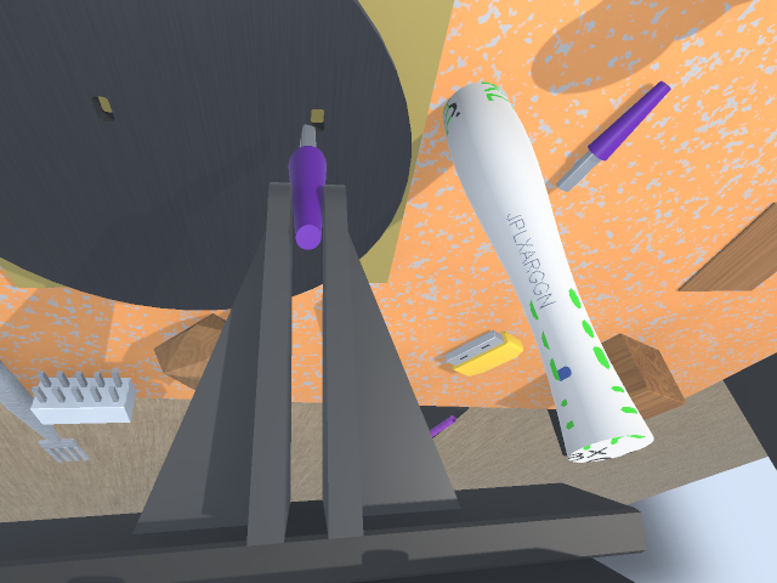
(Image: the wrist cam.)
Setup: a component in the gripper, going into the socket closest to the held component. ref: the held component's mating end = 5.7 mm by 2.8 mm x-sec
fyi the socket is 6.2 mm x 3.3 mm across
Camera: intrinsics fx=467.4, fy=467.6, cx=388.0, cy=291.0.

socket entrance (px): [317, 120]
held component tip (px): [307, 137]
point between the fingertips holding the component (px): [307, 188]
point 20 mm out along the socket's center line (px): [321, 174]
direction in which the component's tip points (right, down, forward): [-0.14, -0.61, 0.78]
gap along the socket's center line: 11.2 mm
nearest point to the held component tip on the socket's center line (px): [319, 149]
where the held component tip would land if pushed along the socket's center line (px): [305, 108]
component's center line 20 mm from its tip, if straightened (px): [310, 198]
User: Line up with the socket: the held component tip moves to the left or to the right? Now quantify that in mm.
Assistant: 2.7 mm right
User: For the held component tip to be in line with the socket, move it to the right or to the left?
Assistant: right
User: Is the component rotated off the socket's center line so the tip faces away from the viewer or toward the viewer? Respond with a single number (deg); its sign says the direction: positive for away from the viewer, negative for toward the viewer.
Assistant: 16
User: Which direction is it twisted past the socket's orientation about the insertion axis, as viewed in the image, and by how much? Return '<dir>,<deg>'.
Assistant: clockwise,10
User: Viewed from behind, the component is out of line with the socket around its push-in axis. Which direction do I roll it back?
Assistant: Counterclockwise
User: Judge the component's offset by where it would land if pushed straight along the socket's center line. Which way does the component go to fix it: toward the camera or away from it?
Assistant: Away from the camera, 3.3 mm.
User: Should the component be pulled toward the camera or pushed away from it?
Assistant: pushed
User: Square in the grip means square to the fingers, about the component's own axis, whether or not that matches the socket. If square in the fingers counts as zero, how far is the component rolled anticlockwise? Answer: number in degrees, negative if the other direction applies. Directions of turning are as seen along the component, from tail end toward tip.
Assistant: -10
